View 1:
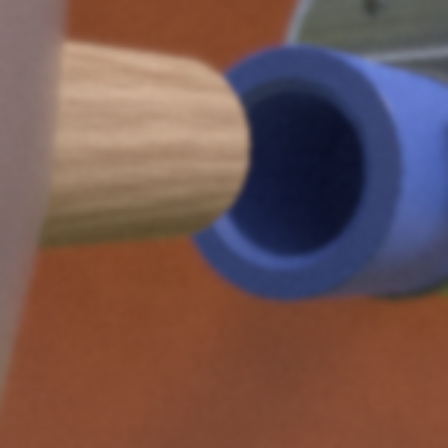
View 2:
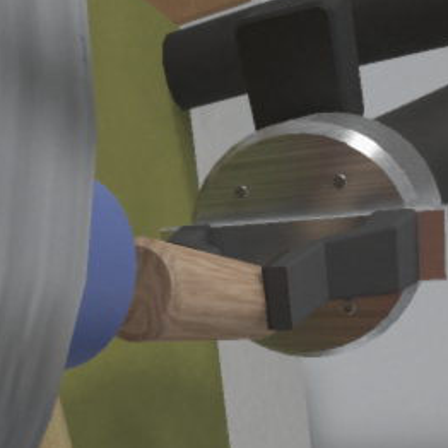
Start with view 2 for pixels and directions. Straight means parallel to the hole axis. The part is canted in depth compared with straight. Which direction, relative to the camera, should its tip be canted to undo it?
Away from the camera

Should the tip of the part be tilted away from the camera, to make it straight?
Yes

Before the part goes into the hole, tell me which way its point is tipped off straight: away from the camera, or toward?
Toward

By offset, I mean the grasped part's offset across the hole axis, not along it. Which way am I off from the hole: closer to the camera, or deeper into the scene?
Closer to the camera.

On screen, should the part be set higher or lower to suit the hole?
higher
